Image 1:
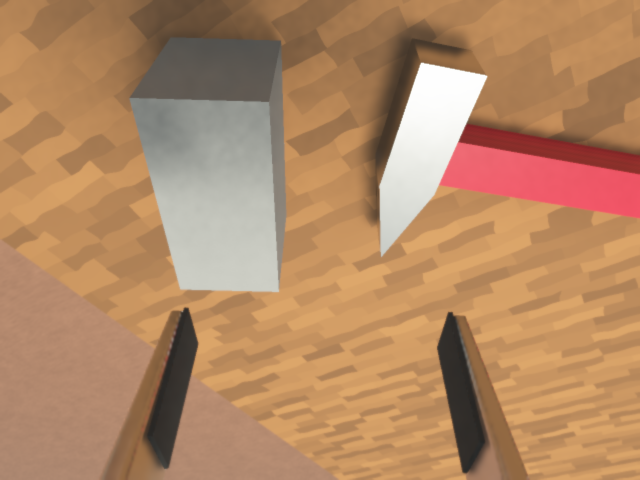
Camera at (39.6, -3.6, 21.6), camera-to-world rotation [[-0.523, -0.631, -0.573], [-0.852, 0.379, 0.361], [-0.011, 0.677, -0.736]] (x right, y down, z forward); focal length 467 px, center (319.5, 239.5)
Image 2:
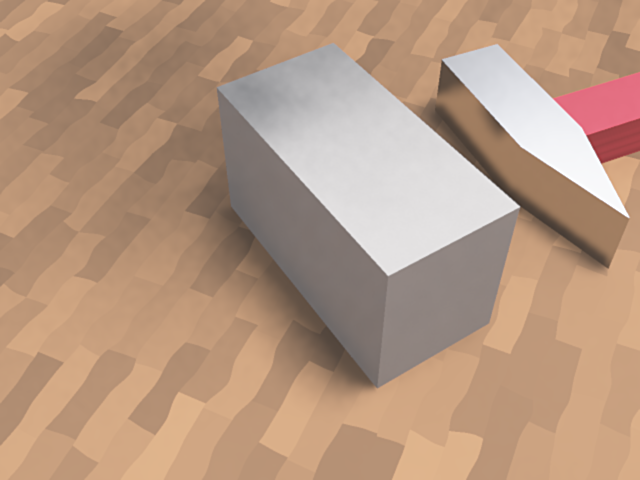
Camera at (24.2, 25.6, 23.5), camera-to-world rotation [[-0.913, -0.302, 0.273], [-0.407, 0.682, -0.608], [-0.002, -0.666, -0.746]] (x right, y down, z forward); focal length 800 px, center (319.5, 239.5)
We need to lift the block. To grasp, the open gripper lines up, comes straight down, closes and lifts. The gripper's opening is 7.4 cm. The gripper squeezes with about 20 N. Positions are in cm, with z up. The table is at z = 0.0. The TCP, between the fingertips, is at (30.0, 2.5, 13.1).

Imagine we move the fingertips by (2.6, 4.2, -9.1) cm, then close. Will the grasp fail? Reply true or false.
false

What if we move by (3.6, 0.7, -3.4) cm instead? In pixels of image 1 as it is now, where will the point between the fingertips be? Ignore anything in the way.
(239, 185)

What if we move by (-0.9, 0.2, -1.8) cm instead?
(326, 299)
